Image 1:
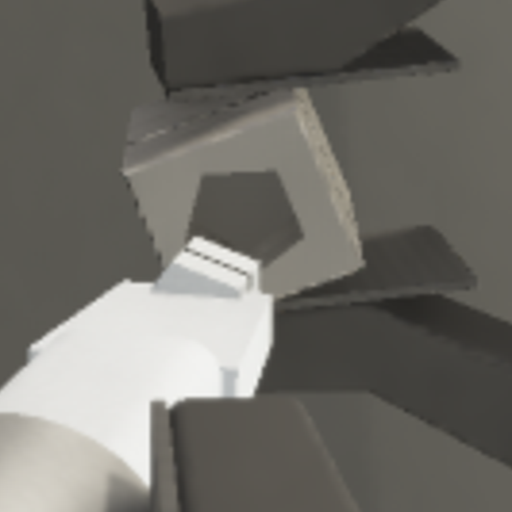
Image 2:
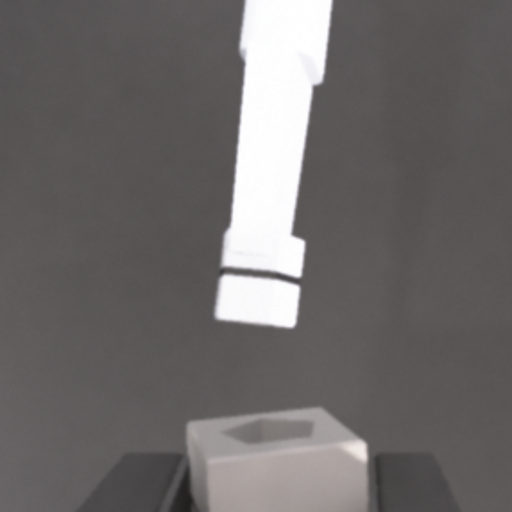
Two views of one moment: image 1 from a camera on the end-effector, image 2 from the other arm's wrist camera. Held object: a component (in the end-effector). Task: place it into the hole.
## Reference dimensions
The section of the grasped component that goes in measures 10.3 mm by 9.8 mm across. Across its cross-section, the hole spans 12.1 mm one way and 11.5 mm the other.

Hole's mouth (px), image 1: [243, 221]
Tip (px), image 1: [213, 291]
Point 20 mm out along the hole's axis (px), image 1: [245, 296]
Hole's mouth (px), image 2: [270, 430]
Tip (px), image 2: [251, 322]
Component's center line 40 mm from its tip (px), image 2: [288, 16]
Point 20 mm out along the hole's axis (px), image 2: [263, 265]
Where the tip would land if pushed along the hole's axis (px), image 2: [256, 424]
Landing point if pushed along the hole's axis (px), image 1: [214, 243]

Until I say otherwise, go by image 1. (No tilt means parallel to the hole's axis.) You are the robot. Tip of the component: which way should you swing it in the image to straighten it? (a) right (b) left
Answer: b

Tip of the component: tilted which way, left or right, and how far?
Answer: 11° to the right

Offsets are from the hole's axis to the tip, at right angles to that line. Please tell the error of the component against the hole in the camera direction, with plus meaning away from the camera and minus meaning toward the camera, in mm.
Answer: +2.3 mm

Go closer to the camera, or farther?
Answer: Closer.

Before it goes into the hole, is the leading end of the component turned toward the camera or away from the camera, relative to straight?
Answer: away

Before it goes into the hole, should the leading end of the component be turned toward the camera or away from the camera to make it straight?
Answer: toward

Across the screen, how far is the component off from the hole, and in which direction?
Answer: 2.9 mm to the left

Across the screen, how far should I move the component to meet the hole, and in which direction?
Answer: 2.9 mm to the right

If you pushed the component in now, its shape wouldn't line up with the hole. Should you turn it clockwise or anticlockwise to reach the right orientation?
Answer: Turn it anticlockwise.

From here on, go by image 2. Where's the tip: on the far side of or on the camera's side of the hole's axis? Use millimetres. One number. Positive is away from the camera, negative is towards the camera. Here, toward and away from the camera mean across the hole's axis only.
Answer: 3.3

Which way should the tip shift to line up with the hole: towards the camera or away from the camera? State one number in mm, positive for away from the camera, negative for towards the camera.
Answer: -3.3
